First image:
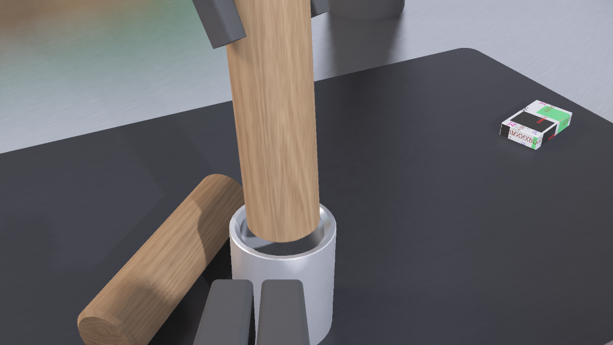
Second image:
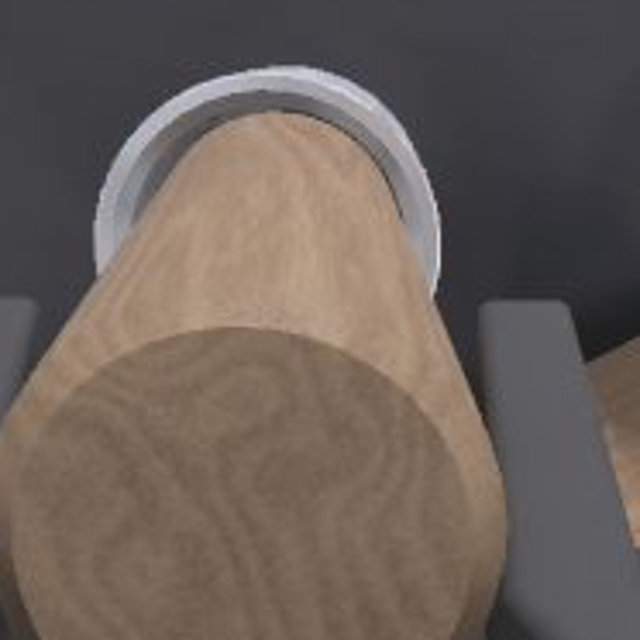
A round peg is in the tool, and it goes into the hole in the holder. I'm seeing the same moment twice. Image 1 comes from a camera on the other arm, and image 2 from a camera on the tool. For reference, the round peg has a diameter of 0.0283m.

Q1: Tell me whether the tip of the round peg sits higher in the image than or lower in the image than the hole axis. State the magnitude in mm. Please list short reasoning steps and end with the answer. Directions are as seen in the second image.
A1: Tip at (276, 229), hole at (266, 246)
Gap along the axis ≈ 2.9 mm
Pushed straight in, it lands at (278, 226)
Its miss has a component of 20.1 px toward the top of the picture
Scale that way ≈ 8.24 px/mm
Offset = 20.1 / 8.24 = 2.4 mm
=> 2.4 mm higher
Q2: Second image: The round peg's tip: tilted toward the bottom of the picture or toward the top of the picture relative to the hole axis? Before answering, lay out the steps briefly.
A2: Tip at (276, 229)
50 mm back along its center line: (266, 322)
If it were straight, that would be at (242, 297)
The difference has a component of 24.8 px toward the bottom of the picture
At about 11.39 px/mm, that's 24.8 / 11.39 = 2.2 mm
Its tail end leans asin(2.2 / 50) = 3° that way, so its tip points toward the top of the picture
=> Up
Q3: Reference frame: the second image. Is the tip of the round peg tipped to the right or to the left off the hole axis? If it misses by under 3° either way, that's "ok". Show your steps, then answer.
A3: Tip at (276, 229)
50 mm back along its center line: (266, 322)
If it were straight, that would be at (242, 297)
The difference has a component of 23.4 px to the right
At about 11.57 px/mm, that's 23.4 / 11.57 = 2.0 mm
Its tail end leans asin(2.0 / 50) = 2° that way, so its tip points to the left
=> ok
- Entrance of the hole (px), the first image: (282, 224)
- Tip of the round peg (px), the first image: (283, 222)
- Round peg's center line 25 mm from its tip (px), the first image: (279, 168)
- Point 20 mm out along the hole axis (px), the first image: (282, 182)
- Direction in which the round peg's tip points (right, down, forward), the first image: [0.05, 0.84, 0.55]
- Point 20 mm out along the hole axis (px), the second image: (253, 270)
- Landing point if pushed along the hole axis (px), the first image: (284, 228)
